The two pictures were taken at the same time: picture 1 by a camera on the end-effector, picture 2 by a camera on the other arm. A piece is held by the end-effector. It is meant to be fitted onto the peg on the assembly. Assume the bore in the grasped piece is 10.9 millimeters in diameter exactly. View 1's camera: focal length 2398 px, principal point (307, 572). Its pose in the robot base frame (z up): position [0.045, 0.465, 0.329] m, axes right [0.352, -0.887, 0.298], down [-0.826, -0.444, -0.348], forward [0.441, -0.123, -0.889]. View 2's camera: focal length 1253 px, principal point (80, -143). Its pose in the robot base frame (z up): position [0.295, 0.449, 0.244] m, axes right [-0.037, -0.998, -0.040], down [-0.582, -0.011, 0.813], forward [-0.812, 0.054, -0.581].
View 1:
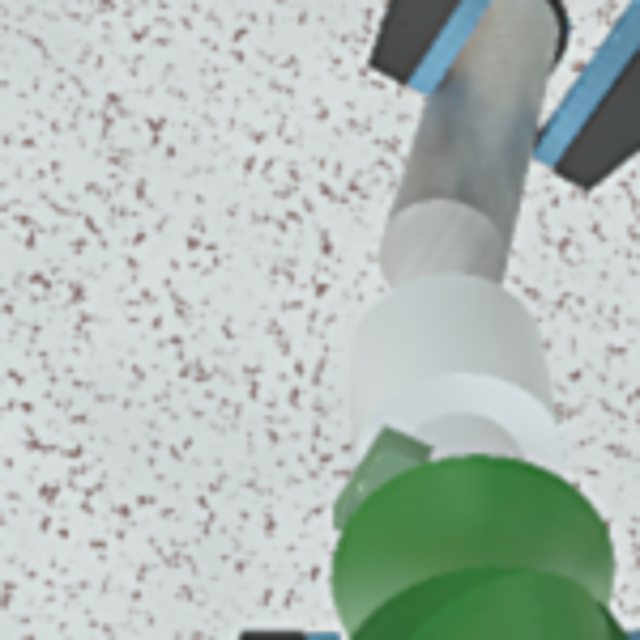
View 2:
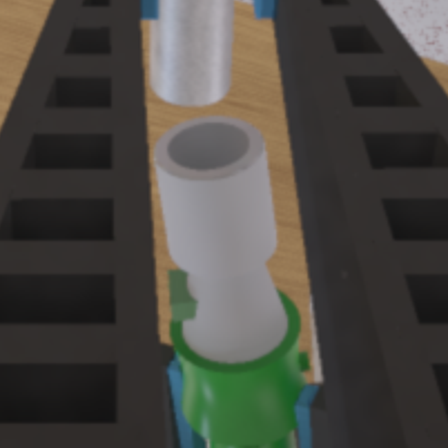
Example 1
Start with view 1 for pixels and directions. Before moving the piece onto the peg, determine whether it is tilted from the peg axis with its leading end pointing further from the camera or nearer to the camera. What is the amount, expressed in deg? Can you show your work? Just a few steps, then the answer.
Leading end at (446, 359)
30 mm back along its center line: (473, 583)
If it were straight, that would be at (389, 588)
The difference has a component of 21.1 px nearer to the camera
At about 12.66 px/mm, that's 21.1 / 12.66 = 1.7 mm
Its rear end leans asin(1.7 / 30) = 3° that way, so its leading end points further from the camera
Answer: further, 3°
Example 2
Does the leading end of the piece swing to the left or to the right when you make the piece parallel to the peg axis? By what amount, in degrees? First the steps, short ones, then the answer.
Leading end at (446, 359)
30 mm back along its center line: (473, 583)
If it were straight, that would be at (389, 588)
The difference has a component of 80.3 px to the right
At about 15.66 px/mm, that's 80.3 / 15.66 = 5.1 mm
Its rear end leans asin(5.1 / 30) = 10° that way, so its leading end points to the left
Answer: right, 10°
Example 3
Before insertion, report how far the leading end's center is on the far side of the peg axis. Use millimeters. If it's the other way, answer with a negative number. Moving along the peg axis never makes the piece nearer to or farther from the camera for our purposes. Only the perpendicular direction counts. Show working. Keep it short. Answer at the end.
View 1: leading end at (446, 359), peg at (442, 258)
View 2: leading end at (208, 145), peg at (190, 81)
Let g be the gap along the axis, d the offset away from view 1's camera, and s the offset to the right in view 1
s ≈ 2.2 mm
In view 1 it looks 7.1 mm out along the axis: 0.47 g + 0.88 d - 0.01 s = 7.1
In view 2 it looks 8.1 mm out along the axis: 0.81 g - 0.58 d + 0.13 s = 8.1
Solving: g = 11.2 mm, d = 2.1 mm
Answer: 2.1
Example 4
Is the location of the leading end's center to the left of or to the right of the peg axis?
right
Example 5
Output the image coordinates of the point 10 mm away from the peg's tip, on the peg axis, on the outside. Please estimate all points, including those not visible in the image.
(425, 319)
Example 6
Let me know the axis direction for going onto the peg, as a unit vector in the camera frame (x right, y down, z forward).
[0.17, -0.56, 0.81]
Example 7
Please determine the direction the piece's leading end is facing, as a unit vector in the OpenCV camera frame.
[-0.01, -0.55, 0.83]
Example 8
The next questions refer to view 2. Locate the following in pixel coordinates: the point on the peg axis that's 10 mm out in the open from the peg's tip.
(188, 144)
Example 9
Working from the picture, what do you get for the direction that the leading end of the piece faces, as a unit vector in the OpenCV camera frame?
[-0.16, -0.93, -0.34]
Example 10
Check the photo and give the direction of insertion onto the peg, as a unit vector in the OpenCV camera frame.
[-0.01, -0.90, -0.44]
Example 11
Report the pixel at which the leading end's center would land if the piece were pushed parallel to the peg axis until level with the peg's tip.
(211, 74)
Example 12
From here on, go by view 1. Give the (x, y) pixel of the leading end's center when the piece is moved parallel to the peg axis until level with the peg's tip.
(464, 289)
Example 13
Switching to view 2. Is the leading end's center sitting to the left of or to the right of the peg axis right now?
right
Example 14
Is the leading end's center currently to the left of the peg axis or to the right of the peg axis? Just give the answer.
right
